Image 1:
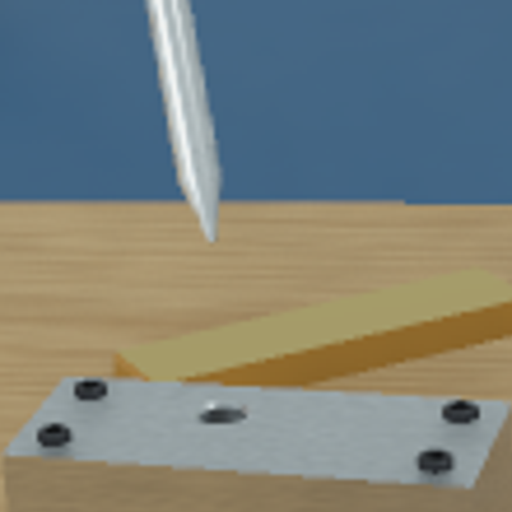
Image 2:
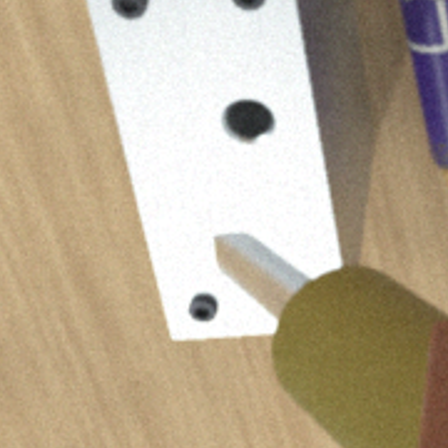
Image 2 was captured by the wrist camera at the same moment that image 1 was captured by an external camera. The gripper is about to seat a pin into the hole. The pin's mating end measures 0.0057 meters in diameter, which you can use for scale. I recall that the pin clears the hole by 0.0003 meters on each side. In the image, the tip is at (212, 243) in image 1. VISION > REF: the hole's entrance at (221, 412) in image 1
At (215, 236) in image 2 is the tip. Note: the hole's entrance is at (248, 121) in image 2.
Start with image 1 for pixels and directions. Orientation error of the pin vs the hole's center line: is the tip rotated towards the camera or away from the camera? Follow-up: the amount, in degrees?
Towards, 34°

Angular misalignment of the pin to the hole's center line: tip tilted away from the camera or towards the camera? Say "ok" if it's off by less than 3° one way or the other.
Towards

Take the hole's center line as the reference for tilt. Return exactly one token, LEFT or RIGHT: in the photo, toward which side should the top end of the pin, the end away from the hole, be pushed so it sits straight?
RIGHT

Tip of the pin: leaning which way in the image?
Right

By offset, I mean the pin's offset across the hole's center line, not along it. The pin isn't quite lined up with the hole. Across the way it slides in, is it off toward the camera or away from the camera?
toward

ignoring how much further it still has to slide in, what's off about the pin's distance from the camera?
it's too close
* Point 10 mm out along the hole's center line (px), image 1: (215, 342)
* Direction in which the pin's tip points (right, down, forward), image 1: [0.12, 0.94, -0.33]
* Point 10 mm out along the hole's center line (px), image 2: (236, 163)
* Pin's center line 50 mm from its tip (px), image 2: (392, 378)
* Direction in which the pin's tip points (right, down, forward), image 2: [-0.50, -0.15, 0.85]
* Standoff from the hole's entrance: 24.1 mm
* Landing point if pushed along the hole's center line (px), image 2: (245, 127)
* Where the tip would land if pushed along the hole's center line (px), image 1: (226, 414)

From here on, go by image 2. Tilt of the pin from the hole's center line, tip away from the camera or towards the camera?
Away
